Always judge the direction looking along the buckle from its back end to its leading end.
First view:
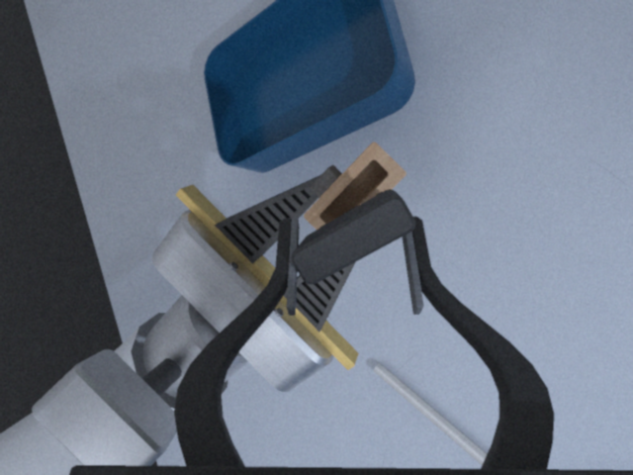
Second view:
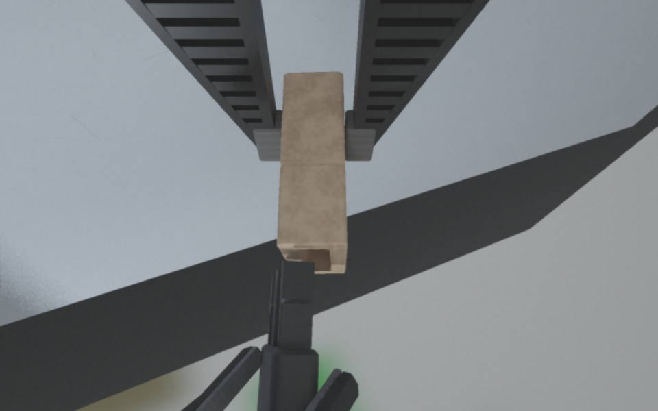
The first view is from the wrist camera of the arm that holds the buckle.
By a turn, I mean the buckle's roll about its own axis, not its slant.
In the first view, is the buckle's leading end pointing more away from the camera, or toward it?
away

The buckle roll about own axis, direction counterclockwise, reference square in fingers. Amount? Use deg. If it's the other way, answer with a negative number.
30
